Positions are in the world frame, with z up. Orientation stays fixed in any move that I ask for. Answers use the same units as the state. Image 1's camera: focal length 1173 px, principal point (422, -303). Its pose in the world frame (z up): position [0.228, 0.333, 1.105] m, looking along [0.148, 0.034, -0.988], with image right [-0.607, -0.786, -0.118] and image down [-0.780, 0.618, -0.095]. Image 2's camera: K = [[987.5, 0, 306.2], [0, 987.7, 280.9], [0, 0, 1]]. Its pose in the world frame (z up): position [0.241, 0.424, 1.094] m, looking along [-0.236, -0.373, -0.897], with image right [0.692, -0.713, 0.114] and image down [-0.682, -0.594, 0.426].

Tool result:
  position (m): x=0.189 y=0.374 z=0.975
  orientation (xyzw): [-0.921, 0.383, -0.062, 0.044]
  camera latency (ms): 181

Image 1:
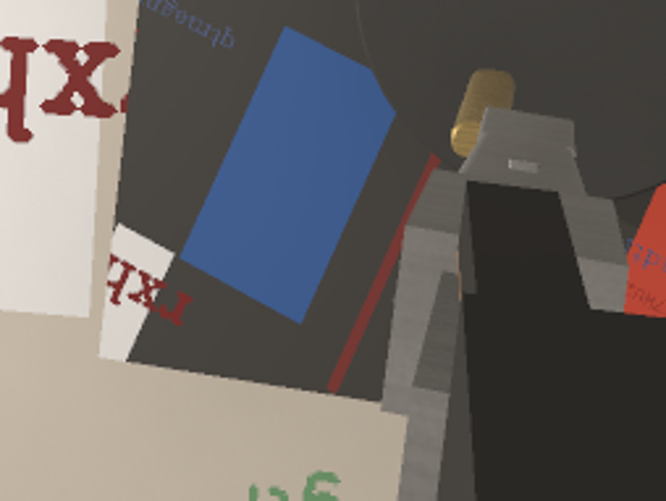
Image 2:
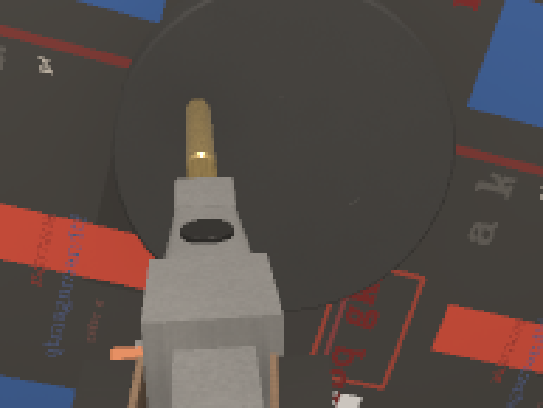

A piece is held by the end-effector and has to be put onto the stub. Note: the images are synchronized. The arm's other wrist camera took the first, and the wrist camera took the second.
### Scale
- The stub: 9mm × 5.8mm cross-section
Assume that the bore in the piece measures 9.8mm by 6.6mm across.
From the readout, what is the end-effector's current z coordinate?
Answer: 0.975 m

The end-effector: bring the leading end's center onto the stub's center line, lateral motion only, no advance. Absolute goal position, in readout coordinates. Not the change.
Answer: x=0.194 y=0.380 z=0.975
